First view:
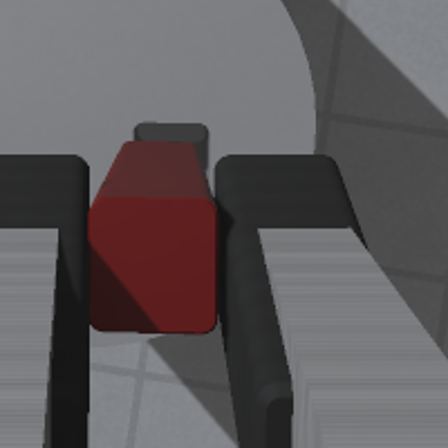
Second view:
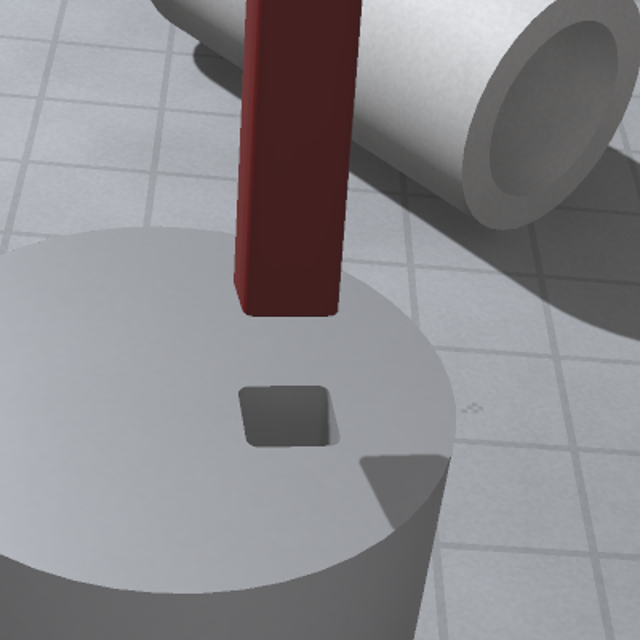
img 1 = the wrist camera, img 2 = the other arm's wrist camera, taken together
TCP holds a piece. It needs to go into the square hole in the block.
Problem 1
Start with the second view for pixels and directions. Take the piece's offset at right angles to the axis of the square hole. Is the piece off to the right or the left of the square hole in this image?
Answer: The left
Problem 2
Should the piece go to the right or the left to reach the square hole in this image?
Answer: The right
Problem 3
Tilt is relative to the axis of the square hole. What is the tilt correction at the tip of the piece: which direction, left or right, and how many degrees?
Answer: Left, 2°
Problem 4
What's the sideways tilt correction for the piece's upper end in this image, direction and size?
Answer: Right, 2°
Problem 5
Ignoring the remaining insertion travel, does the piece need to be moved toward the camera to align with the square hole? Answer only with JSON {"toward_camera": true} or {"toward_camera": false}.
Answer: {"toward_camera": true}
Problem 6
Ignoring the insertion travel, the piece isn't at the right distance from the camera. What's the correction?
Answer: Bring it closer to the camera.
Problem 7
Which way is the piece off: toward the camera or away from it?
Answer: Away from the camera, 1 mm.
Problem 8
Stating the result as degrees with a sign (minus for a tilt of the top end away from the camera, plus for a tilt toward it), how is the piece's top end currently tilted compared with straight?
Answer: -13°
